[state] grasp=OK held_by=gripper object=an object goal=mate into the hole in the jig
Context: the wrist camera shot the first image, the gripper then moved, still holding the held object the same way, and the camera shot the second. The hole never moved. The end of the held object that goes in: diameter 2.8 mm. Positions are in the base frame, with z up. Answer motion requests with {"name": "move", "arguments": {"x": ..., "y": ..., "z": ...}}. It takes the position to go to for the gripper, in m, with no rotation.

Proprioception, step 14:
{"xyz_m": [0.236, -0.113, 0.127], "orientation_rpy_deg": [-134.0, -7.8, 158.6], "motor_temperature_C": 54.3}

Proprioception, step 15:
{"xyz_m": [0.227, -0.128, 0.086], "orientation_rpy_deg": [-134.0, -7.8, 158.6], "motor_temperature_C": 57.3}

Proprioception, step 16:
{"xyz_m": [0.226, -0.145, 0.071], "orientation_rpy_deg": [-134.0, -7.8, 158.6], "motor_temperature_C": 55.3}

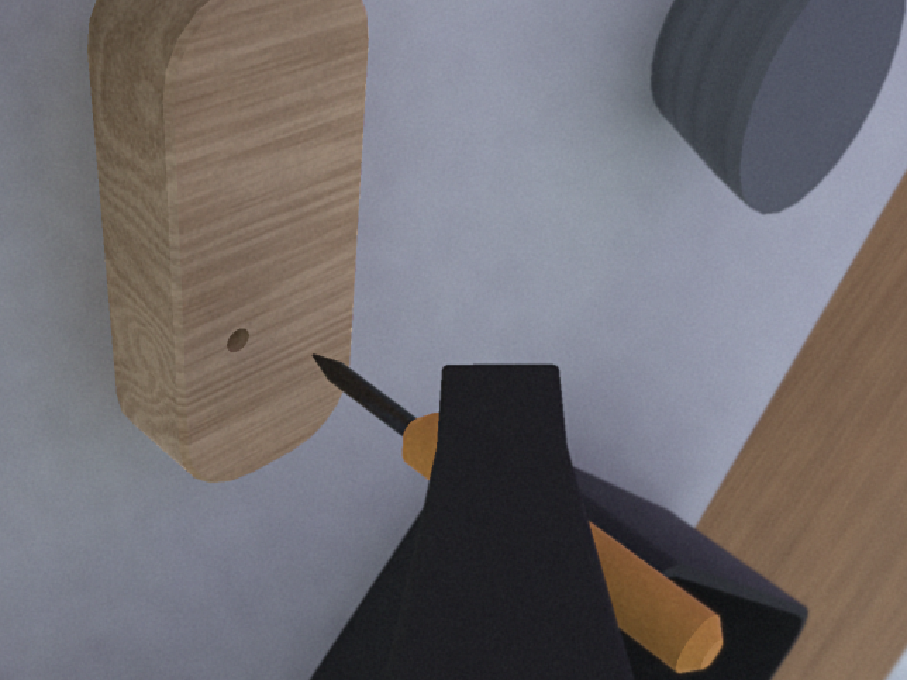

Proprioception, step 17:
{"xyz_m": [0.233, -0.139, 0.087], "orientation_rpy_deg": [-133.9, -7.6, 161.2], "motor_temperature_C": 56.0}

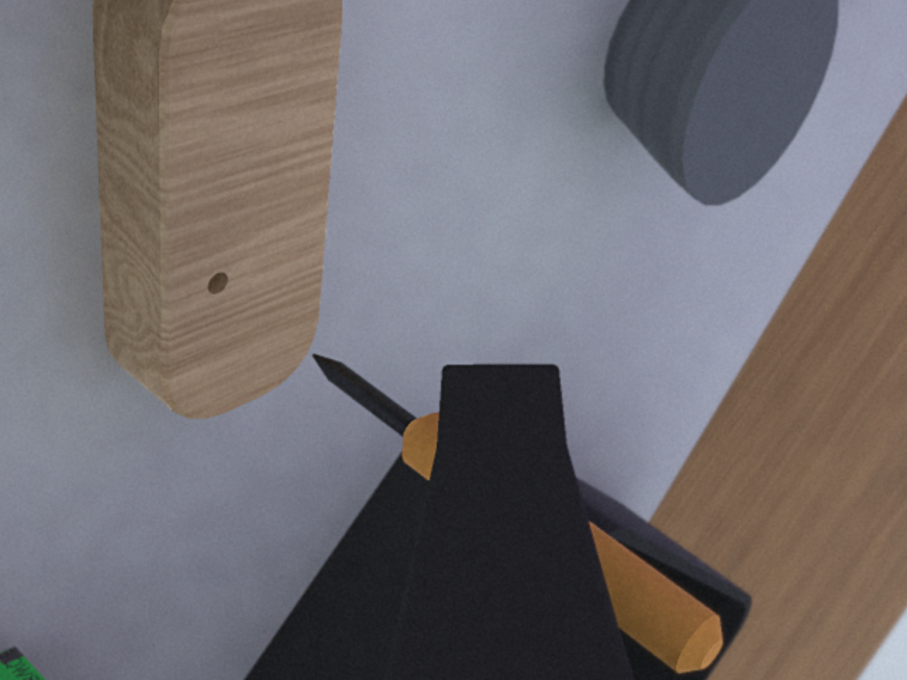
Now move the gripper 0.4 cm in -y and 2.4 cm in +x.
{"name": "move", "arguments": {"x": 0.257, "y": -0.143, "z": 0.087}}

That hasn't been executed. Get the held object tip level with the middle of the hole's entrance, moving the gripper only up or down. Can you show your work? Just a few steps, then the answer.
Now at [0.233, -0.139, 0.087]
Move by [0.000, 0.000, -0.019]
x: 0.233 + 0.000 = 0.233
y: -0.139 + 0.000 = -0.139
z: 0.087 - 0.019 = 0.068
Final answer: {"name": "move", "arguments": {"x": 0.233, "y": -0.139, "z": 0.068}}

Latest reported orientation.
[-133.9, -7.6, 161.2]

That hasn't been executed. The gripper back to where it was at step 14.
{"name": "move", "arguments": {"x": 0.236, "y": -0.113, "z": 0.127}}
